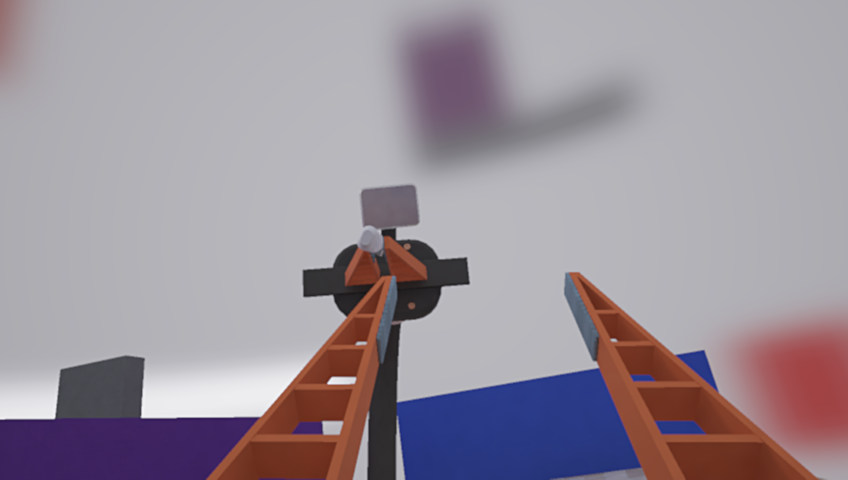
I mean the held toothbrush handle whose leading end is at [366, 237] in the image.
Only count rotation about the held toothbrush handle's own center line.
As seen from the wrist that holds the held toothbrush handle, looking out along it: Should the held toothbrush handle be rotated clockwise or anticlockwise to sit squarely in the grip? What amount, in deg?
clockwise, 28 deg
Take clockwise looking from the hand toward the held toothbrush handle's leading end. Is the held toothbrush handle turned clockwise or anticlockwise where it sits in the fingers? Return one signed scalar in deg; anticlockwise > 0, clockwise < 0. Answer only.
+28
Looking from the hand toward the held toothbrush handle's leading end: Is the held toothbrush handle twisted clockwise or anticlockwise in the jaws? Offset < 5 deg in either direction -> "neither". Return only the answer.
anticlockwise
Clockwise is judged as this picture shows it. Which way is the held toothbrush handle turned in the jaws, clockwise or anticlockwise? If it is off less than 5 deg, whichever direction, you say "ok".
clockwise
